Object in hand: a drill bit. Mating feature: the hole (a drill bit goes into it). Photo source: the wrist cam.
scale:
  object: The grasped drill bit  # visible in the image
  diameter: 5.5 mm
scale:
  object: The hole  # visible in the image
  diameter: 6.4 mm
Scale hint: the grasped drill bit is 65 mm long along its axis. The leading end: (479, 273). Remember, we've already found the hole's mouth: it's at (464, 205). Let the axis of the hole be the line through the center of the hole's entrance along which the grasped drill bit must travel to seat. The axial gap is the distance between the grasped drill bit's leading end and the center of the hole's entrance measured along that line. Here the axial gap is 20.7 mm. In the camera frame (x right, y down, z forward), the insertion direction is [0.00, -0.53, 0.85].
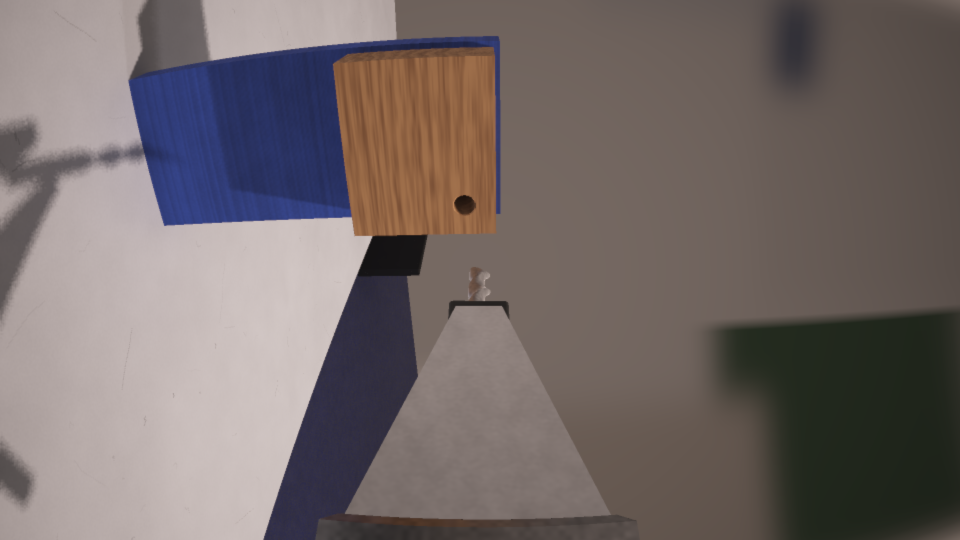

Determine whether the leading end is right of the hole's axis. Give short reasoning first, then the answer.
Leading end at (479, 273), hole at (464, 205)
Gap along the axis ≈ 20.7 mm
Pushed straight in, it lands at (480, 236)
Its miss has a component of 16.9 px right
Scale that way ≈ 3.34 px/mm
Offset = 16.9 / 3.34 = 5.1 mm
Answer: Yes
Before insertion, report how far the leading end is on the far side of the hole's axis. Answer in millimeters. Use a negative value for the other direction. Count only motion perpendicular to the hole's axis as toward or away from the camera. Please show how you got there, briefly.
Leading end at (479, 273), hole at (464, 205)
Gap along the axis ≈ 20.7 mm
Pushed straight in, it lands at (480, 236)
Its miss has a component of 31.0 px farther from the camera
Scale that way ≈ 2.98 px/mm
Offset = 31.0 / 2.98 = 10.4 mm
Answer: 10.4
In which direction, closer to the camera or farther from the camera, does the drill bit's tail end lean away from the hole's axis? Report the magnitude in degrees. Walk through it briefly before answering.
If it were straight, the drill bit would be seen about 32° from end-on
It's seen about 16° from end-on
Its tail end leans 32 - 16 = 16° closer to the camera, so its leading end points farther from the camera
Answer: 16° closer
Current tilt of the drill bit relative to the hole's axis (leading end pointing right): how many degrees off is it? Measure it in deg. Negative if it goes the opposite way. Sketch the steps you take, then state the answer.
Leading end at (479, 273)
20 mm back along its center line: (479, 297)
If it were straight, that would be at (479, 317)
The difference has a component of 1.3 px left
At about 4.21 px/mm, that's 1.3 / 4.21 = 0.3 mm
Its tail end leans asin(0.3 / 20) = 1° that way, so its leading end points right
Answer: 1
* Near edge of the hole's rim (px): (464, 195)
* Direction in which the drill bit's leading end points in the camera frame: [0.01, -0.28, 0.96]
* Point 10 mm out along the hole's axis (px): (463, 220)
